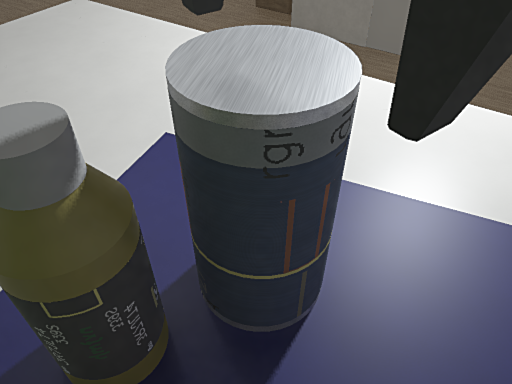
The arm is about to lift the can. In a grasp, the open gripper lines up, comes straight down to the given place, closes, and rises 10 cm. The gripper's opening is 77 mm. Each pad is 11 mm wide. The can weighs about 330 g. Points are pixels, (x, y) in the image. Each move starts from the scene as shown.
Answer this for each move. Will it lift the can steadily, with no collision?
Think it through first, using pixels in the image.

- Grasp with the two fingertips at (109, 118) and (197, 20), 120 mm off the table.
Way in: clear.
The fingers overlap it by 2 mm from their tips.
They only catch its edge, so the first finger pushes it aside.
Answer: No

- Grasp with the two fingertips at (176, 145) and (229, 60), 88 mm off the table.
Way in: a finger hits the can at (171, 73).
Answer: No

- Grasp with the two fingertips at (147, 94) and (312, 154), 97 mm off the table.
Way in: a finger hits the can at (326, 85).
Answer: No
